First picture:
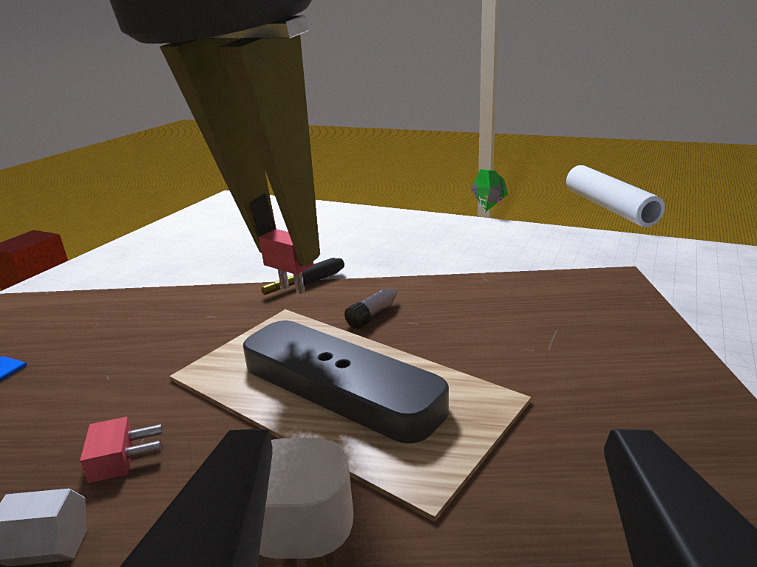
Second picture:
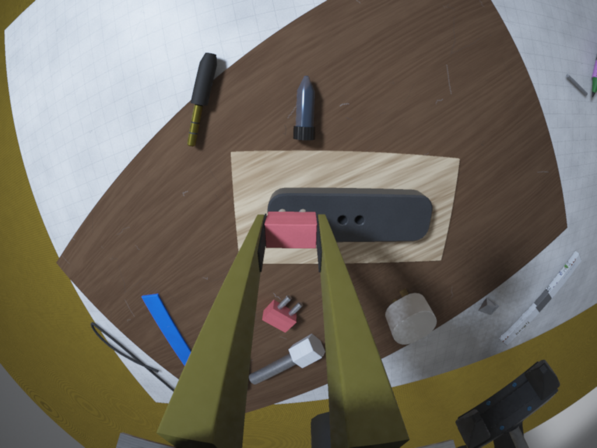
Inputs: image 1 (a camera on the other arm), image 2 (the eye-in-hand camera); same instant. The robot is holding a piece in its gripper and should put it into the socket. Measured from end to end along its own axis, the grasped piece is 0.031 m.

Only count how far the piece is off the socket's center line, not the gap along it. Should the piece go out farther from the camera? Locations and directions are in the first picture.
No
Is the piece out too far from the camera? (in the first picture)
Yes
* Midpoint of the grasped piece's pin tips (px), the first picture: (292,289)
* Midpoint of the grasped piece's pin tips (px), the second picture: (292,212)
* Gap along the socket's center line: 23.8 mm
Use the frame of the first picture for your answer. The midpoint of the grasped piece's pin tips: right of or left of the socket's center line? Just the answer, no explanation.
Left
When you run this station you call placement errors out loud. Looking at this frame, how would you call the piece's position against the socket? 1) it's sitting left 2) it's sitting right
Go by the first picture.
1
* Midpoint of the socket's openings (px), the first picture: (333,360)
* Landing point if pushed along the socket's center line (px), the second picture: (293,200)
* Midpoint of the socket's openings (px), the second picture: (351,220)
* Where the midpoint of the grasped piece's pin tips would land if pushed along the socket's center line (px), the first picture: (297,326)
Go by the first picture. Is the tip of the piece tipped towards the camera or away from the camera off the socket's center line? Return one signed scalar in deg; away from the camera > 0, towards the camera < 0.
+0.6
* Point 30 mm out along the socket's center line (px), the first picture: (328,308)
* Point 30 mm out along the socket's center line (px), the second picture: (359,239)
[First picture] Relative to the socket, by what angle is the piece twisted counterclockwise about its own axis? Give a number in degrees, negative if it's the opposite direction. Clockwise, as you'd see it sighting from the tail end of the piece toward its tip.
0.0
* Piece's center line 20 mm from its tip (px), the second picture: (291,227)
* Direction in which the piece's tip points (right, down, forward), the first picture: [0.07, 0.89, 0.45]
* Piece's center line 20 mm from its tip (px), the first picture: (287,256)
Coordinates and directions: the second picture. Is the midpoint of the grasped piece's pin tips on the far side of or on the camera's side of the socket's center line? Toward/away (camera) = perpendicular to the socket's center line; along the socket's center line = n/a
Camera's side
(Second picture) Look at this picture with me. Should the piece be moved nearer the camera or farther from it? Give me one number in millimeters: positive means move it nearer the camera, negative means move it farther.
-23.7 mm
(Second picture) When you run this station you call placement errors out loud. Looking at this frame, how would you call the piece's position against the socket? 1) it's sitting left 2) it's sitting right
1
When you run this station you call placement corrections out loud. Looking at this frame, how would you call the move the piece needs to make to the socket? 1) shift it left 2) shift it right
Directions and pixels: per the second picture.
2
